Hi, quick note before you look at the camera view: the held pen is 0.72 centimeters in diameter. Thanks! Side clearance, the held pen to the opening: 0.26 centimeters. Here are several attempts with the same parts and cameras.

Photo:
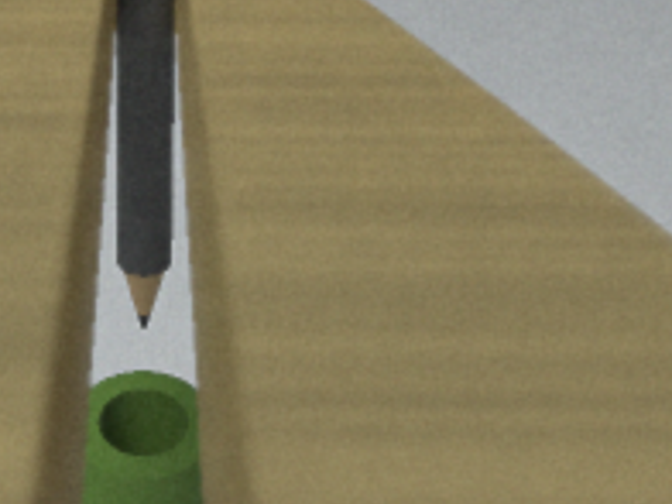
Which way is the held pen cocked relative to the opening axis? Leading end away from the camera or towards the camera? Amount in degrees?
0°
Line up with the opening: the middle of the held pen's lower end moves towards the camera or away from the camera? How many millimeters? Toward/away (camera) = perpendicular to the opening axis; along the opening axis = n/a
0.0 mm
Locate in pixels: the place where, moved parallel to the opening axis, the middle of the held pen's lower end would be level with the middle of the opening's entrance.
[143, 421]
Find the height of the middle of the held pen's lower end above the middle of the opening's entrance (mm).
15.2 mm

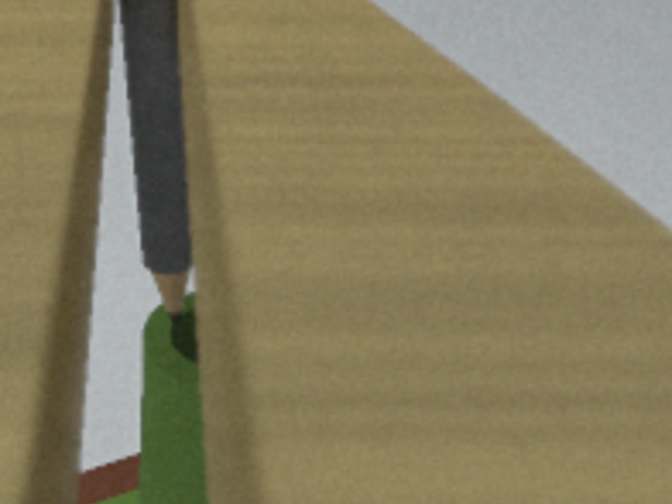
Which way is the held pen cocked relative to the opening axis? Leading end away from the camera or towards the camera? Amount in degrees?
away, 1°
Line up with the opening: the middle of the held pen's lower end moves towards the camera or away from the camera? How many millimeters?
away, 0.8 mm
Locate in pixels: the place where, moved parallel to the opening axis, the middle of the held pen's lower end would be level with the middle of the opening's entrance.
[174, 337]
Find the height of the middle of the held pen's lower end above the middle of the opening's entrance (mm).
2.0 mm

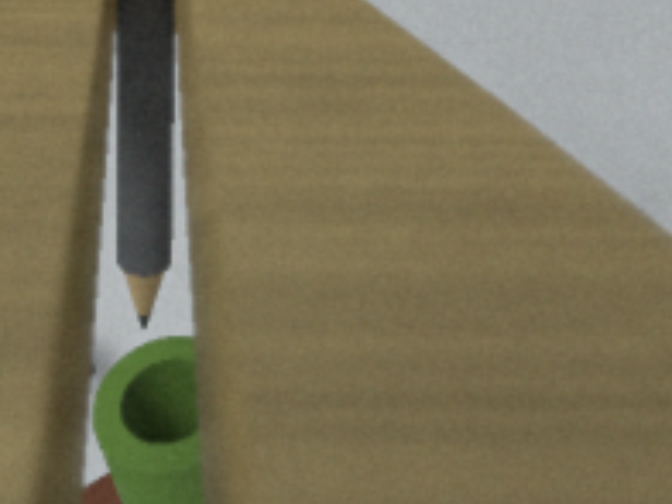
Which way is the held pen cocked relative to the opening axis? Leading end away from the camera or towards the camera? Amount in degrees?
towards, 6°
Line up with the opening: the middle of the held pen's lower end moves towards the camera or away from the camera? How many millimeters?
towards, 9.5 mm
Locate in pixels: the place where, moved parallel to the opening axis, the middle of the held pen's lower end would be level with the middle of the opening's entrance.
[149, 343]
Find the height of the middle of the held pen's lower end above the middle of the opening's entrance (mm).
3.0 mm

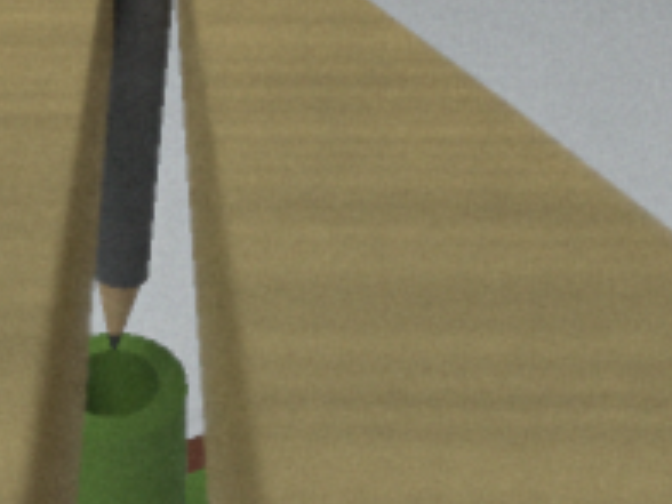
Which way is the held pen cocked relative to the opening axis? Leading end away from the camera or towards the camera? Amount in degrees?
towards, 6°
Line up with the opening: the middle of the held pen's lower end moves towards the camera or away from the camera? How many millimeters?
away, 2.1 mm
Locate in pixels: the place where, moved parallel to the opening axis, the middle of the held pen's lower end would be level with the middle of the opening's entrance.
[113, 393]
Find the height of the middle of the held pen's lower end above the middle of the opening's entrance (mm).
7.0 mm

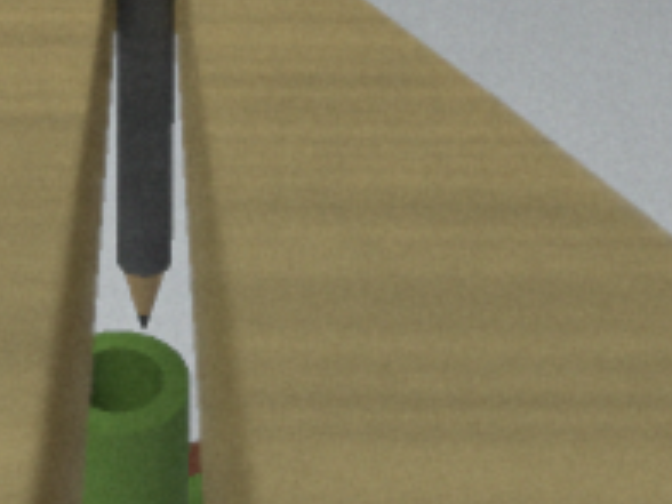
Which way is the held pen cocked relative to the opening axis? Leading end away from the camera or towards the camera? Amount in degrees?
0°
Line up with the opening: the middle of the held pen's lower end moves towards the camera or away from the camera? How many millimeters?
away, 0.2 mm
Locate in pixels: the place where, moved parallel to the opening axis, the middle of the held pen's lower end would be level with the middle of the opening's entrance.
[143, 379]
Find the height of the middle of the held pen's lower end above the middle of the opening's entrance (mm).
8.4 mm

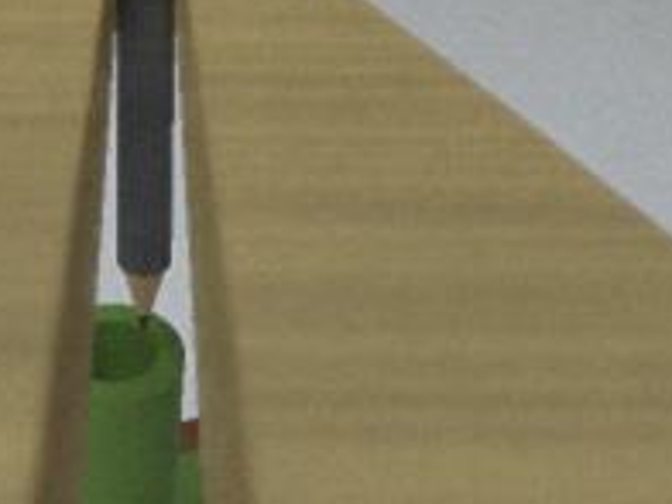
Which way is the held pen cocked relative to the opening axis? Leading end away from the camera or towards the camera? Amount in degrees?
0°
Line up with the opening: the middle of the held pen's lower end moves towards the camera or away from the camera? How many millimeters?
away, 1.5 mm
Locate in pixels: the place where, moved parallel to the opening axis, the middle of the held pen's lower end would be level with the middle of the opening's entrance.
[142, 359]
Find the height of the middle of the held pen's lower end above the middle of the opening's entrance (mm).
5.1 mm

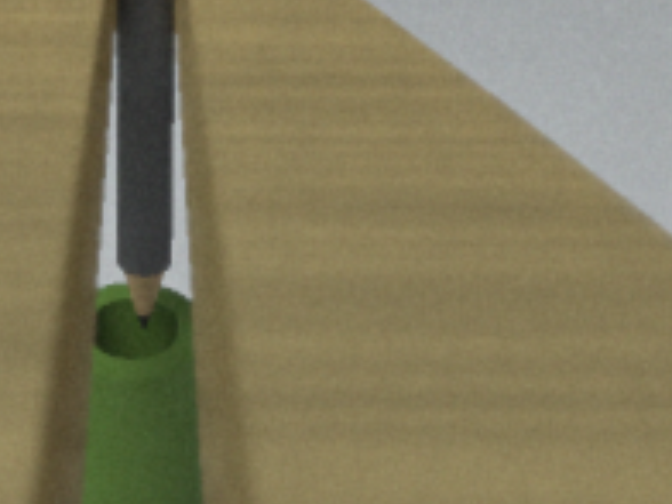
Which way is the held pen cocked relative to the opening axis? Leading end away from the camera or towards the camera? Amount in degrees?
0°
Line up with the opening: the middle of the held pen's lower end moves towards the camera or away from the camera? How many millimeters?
away, 0.1 mm
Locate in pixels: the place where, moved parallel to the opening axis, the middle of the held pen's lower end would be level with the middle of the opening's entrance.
[143, 328]
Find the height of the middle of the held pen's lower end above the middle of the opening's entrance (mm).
0.2 mm
